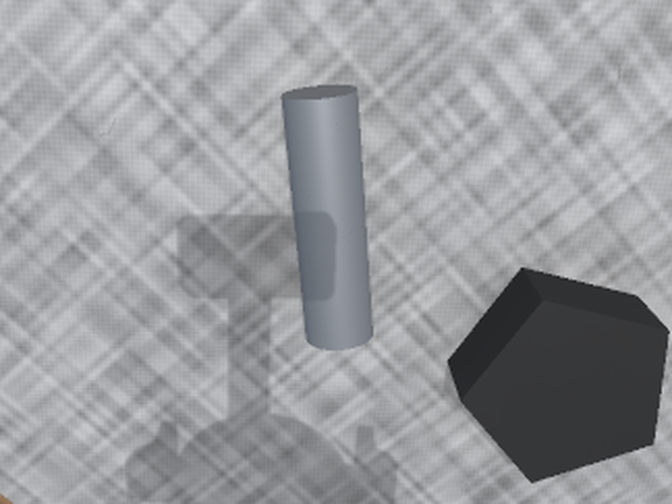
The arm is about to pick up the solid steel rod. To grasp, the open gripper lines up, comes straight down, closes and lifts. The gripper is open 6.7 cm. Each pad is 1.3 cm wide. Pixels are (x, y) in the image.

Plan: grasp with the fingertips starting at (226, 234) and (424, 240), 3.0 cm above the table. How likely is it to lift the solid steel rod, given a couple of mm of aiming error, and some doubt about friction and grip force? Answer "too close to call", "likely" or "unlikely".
unlikely
